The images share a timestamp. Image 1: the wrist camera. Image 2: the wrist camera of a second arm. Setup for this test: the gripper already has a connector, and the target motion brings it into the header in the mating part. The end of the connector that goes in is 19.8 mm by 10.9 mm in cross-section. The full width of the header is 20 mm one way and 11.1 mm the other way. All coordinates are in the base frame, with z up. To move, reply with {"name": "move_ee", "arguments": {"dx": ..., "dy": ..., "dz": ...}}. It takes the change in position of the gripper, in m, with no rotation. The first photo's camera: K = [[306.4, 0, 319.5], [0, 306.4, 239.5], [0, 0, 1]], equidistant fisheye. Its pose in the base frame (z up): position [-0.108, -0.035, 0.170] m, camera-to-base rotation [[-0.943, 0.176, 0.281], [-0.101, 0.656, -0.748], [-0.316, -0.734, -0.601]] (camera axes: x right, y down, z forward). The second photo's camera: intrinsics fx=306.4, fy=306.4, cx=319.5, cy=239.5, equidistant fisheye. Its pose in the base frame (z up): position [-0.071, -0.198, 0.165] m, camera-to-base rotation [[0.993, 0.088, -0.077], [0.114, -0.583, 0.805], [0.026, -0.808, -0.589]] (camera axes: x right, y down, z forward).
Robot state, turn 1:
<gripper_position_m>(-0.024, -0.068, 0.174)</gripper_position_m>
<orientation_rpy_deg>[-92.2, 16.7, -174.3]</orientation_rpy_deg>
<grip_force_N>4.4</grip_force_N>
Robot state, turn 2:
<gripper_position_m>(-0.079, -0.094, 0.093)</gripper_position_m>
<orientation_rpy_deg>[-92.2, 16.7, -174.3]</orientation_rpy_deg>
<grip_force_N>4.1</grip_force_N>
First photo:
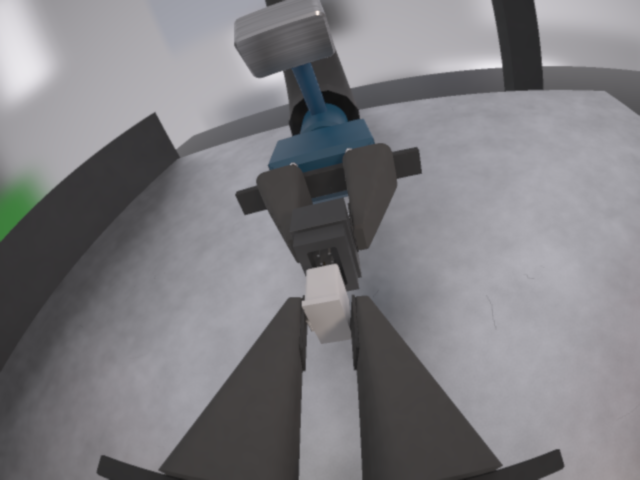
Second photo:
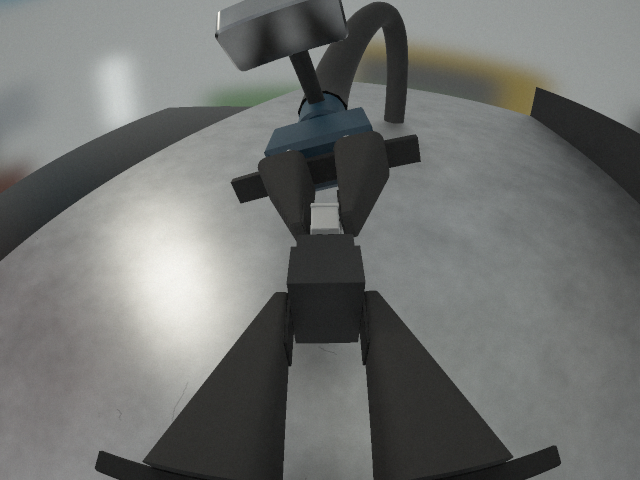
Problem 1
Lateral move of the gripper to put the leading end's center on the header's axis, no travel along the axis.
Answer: {"name": "move_ee", "arguments": {"dx": 0.000, "dy": 0.000, "dz": 0.000}}
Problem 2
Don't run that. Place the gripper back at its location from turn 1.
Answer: {"name": "move_ee", "arguments": {"dx": 0.055, "dy": 0.026, "dz": 0.081}}
